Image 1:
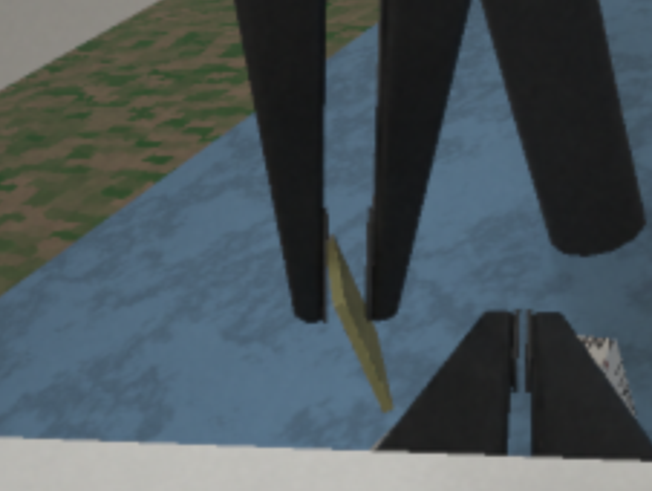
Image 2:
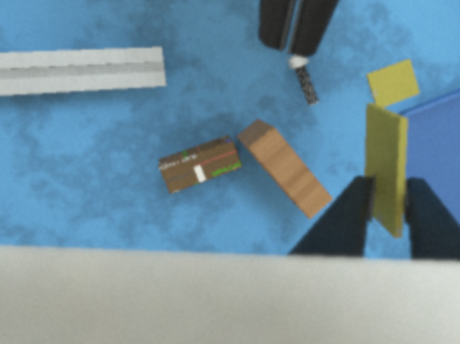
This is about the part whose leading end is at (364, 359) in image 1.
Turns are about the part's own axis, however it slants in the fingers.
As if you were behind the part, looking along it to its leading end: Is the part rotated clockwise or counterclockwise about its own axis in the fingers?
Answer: Clockwise
